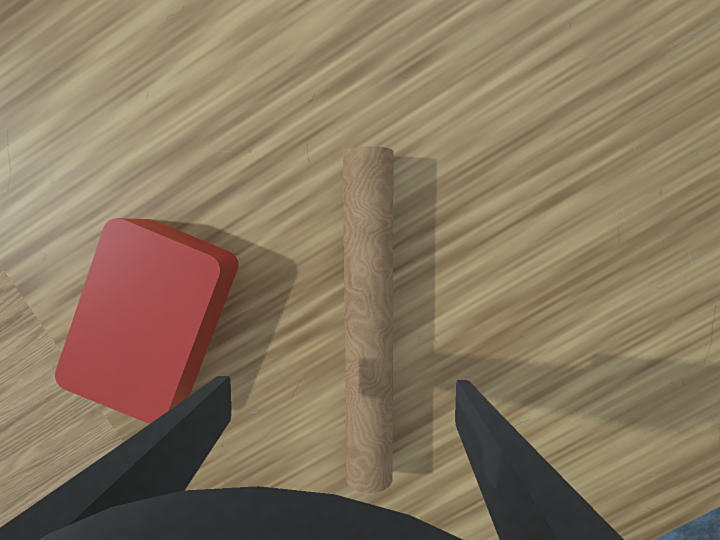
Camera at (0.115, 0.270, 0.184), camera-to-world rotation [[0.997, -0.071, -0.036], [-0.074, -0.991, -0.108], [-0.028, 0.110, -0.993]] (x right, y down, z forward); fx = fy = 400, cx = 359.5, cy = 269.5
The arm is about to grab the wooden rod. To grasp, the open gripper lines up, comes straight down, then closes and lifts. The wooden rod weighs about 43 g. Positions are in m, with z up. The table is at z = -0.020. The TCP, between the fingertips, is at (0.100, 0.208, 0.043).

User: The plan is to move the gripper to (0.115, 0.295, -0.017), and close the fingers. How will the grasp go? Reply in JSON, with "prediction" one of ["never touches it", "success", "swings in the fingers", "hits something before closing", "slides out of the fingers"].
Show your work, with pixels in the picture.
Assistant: Open fingertips: (283, 174) and (452, 174)
Their height above the table: 0.003 m
Way in: clear.
The fingers overlap it by 0.021 m from their tips.
Width at the pads: 0.023 m
Once gripped, the pads press on it head-on.
Weight: about 43 g
Center of mass: (368, 322), 0.072 m horizontally from the middle of where it's gripped
The pads can hold that.
Answer: {"prediction": "success"}

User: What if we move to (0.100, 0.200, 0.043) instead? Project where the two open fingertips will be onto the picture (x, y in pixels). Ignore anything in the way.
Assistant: (233, 415) and (456, 420)

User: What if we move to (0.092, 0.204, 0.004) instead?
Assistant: (245, 370) and (423, 373)

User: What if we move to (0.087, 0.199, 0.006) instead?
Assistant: (234, 382) and (412, 385)

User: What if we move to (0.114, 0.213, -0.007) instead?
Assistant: (294, 341) and (463, 343)

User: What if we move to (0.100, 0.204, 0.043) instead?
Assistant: (232, 406) and (456, 410)

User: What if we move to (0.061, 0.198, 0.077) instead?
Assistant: (63, 487) and (346, 494)
